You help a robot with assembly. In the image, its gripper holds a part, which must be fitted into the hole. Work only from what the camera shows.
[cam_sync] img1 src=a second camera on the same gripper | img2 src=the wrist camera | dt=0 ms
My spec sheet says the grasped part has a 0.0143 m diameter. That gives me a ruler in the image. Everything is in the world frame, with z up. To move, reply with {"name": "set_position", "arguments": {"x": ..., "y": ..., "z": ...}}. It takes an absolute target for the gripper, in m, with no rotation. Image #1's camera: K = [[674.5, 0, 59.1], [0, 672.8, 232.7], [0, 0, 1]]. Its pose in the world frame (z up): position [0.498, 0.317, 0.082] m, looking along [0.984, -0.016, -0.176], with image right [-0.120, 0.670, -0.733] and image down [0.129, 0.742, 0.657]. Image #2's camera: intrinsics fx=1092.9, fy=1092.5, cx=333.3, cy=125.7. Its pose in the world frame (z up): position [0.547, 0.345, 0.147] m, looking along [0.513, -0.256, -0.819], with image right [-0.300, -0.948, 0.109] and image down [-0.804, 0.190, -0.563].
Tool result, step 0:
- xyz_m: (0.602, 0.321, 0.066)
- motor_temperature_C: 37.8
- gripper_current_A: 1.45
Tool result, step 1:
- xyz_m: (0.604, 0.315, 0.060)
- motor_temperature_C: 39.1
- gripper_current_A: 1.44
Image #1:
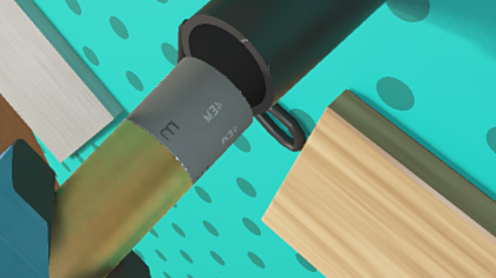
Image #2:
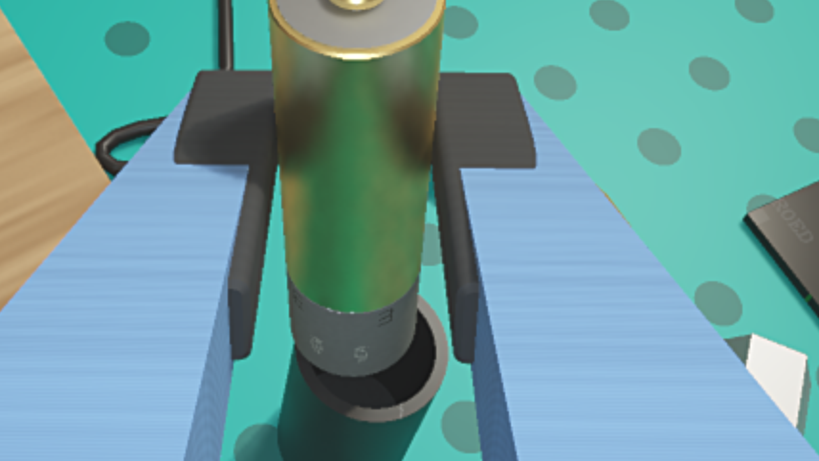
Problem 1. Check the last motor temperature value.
39.1 C
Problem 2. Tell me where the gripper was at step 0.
(0.602, 0.321, 0.066)
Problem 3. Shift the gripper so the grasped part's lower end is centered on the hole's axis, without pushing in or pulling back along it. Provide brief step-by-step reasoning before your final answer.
Now at (0.604, 0.315, 0.060)
Move by (-0.003, -0.002, 0.000)
x: 0.604 - 0.003 = 0.601
y: 0.315 - 0.002 = 0.313
z: 0.060 + 0.000 = 0.060
Final answer: {"name": "set_position", "arguments": {"x": 0.601, "y": 0.313, "z": 0.060}}
